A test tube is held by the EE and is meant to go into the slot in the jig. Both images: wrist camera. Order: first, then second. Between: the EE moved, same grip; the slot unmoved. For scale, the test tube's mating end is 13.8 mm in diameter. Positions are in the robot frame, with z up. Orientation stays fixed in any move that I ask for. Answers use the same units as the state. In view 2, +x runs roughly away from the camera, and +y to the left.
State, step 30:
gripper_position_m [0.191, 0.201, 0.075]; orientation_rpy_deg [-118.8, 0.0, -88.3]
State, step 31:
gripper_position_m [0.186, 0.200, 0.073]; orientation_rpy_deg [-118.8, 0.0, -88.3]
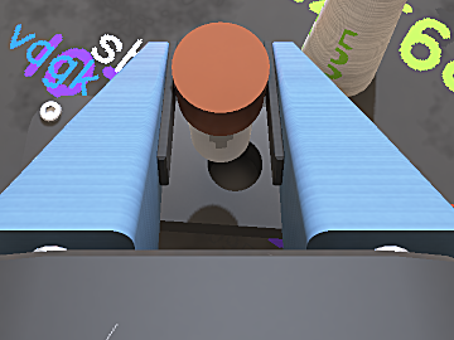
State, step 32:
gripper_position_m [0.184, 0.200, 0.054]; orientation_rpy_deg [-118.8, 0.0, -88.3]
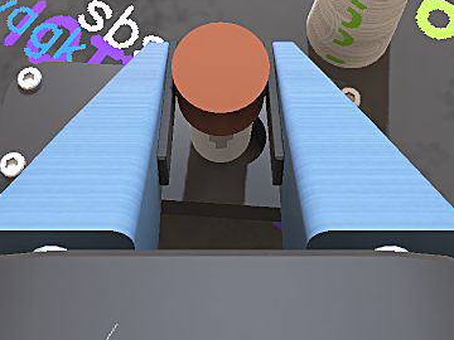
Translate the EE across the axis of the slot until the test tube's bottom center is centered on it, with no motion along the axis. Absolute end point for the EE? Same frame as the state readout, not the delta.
[0.184, 0.196, 0.054]
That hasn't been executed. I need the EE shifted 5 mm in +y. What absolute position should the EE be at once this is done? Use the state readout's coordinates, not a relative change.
[0.184, 0.205, 0.054]
